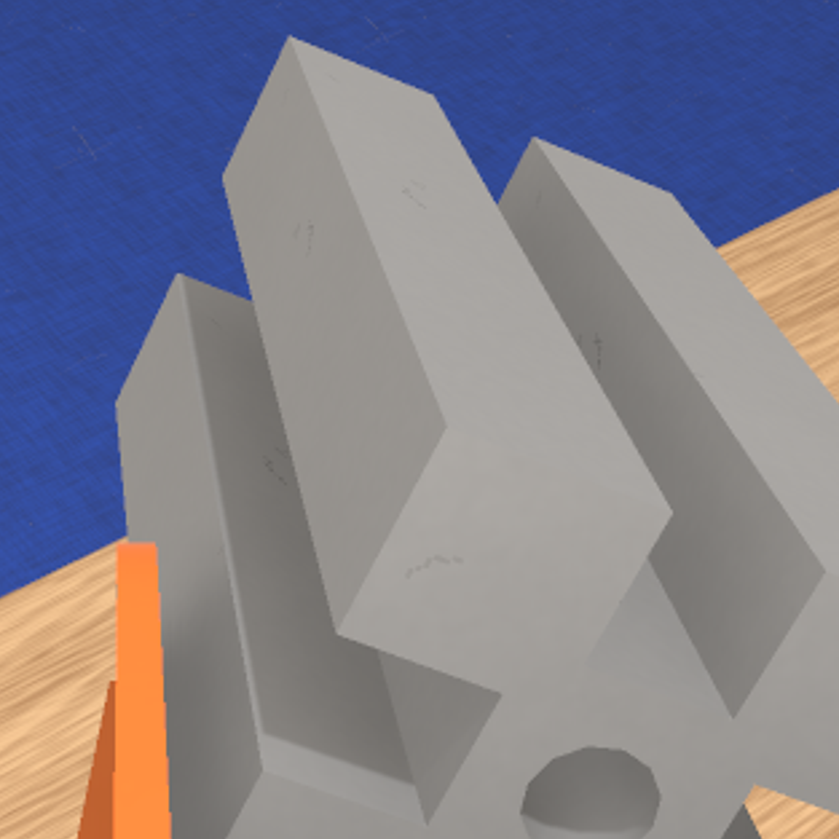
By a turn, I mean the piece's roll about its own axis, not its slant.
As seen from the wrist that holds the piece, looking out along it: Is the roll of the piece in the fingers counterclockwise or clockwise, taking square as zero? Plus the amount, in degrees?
Clockwise, 24°
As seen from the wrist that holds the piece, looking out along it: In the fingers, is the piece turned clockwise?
Yes
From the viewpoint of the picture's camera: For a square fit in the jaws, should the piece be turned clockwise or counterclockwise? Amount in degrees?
Counterclockwise, 24°
